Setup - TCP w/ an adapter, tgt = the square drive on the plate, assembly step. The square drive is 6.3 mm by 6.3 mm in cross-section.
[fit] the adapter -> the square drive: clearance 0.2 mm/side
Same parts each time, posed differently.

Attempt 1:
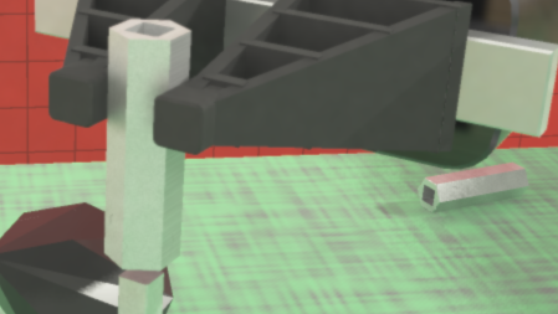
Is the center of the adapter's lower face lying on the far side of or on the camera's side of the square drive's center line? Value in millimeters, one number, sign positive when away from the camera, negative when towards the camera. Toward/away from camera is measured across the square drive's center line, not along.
0.0
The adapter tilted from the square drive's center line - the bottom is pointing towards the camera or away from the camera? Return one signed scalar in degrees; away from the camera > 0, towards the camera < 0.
0
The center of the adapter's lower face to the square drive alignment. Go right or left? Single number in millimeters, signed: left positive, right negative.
0.0

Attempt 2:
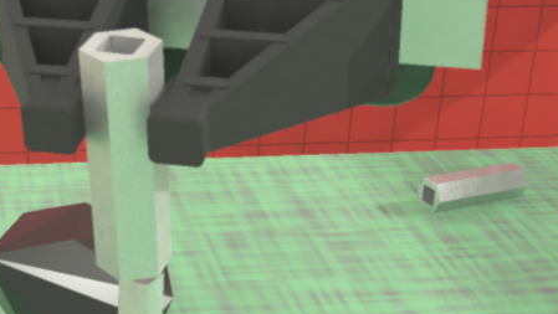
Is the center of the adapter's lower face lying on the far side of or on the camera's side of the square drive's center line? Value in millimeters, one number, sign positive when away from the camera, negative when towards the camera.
-2.3
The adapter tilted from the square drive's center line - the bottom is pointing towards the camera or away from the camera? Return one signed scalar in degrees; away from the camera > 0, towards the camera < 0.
+7
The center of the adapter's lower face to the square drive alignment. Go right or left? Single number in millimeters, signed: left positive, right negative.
-1.4

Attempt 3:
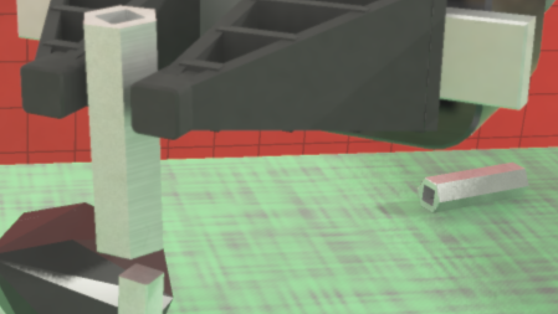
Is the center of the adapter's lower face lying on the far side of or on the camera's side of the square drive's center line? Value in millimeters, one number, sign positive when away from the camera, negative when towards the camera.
+1.4
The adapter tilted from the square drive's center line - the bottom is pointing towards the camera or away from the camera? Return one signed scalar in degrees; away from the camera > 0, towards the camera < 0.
+1
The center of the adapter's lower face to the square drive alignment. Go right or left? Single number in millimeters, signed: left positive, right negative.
-2.3

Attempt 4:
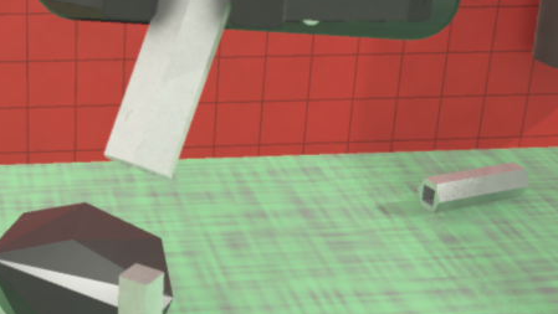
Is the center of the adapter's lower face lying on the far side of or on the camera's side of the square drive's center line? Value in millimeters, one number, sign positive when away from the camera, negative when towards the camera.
+3.5
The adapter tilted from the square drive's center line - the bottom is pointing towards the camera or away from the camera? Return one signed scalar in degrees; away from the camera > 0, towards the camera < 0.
-25
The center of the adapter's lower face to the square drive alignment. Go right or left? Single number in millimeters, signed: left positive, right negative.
-1.4

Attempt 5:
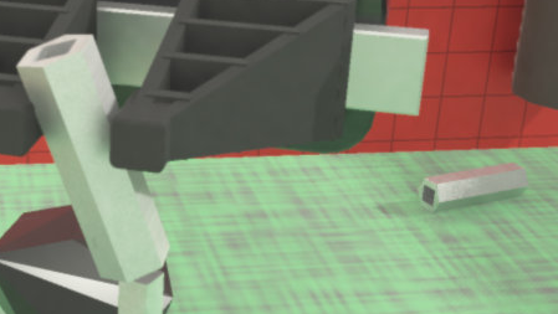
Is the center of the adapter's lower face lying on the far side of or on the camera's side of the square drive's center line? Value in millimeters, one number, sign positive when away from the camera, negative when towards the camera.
-2.3
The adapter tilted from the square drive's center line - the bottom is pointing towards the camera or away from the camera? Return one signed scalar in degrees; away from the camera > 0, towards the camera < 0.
+2
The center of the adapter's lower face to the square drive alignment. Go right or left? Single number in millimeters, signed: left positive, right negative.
-1.1

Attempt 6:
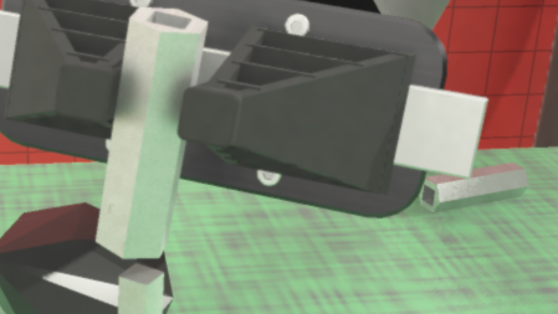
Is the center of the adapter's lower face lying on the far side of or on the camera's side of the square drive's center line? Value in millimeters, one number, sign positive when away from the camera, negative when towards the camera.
+0.3
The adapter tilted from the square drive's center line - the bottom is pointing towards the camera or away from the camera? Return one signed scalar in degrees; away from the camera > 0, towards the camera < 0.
+3
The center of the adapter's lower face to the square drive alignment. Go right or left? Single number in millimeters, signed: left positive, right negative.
-2.0

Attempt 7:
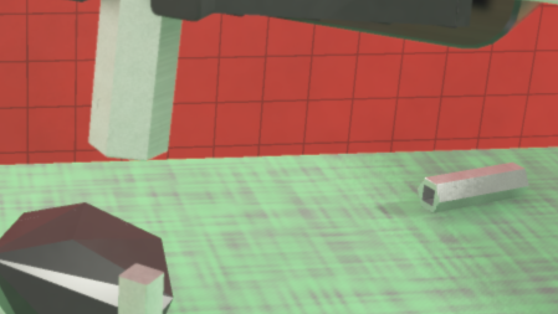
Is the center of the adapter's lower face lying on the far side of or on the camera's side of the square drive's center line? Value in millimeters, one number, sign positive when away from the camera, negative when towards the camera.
-1.7
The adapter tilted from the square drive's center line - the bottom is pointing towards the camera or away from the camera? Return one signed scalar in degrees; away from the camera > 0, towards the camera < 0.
-2
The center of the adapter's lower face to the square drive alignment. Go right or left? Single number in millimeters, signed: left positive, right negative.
-3.2

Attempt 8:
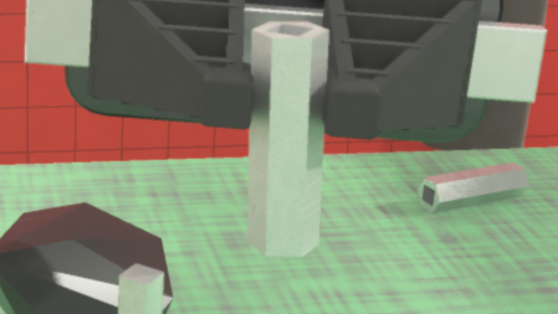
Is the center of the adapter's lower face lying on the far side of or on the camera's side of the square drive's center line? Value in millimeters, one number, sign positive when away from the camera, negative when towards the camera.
+15.6
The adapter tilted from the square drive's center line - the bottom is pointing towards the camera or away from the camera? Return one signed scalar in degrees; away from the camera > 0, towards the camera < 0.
-1
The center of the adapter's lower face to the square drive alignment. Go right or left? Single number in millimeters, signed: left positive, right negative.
+26.4
